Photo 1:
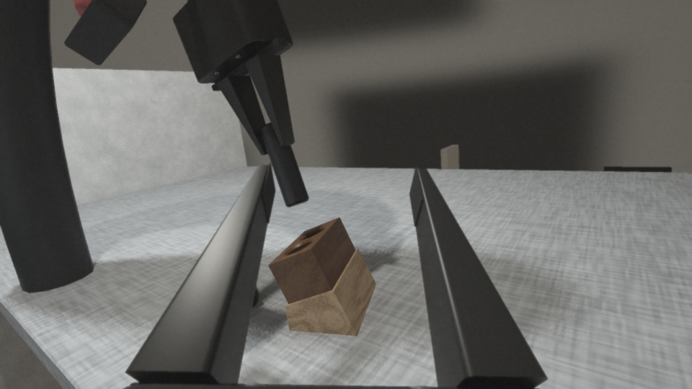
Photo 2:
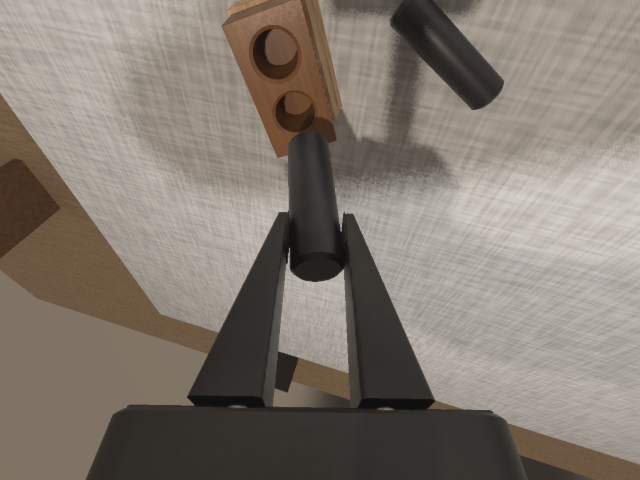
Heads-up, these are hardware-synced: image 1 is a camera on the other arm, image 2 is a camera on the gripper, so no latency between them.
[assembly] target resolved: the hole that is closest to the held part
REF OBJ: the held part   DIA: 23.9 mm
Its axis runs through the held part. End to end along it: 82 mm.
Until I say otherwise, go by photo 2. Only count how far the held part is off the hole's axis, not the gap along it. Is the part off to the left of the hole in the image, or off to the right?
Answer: It's off to the right.

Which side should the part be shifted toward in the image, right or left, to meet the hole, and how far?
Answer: Left, 7 mm

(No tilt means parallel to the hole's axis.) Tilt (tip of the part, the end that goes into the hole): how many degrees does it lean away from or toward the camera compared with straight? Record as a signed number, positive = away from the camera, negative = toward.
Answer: -11°

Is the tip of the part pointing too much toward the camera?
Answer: Yes

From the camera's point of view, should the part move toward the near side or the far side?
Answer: Toward the near side.

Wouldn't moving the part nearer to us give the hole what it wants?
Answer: Yes
